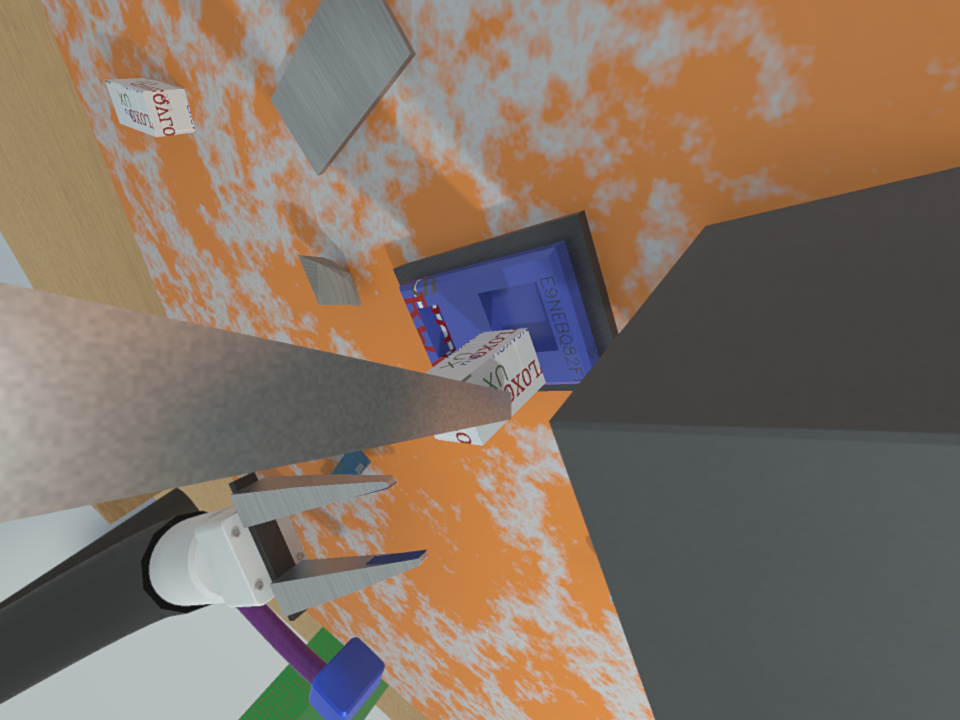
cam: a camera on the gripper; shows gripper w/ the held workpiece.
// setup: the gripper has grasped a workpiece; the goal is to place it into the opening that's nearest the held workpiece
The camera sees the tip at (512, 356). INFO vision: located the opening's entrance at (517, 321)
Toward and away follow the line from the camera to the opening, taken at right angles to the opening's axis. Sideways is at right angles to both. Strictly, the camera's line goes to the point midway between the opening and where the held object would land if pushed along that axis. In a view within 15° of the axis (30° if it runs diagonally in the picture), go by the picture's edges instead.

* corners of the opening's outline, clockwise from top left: (477, 293), (536, 281), (558, 350), (500, 355)
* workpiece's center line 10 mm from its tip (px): (493, 372)
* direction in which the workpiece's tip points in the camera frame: [0.60, -0.47, 0.65]
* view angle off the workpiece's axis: 46°

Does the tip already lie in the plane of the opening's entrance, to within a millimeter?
no
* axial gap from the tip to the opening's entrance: 11.3 mm
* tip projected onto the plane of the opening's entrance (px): (530, 340)

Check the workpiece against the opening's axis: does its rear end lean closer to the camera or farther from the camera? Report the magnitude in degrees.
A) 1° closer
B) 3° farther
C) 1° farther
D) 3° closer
B

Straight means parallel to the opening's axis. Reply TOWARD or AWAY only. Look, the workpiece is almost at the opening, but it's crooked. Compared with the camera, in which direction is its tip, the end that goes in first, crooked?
TOWARD

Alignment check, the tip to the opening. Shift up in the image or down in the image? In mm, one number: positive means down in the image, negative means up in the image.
-7.5
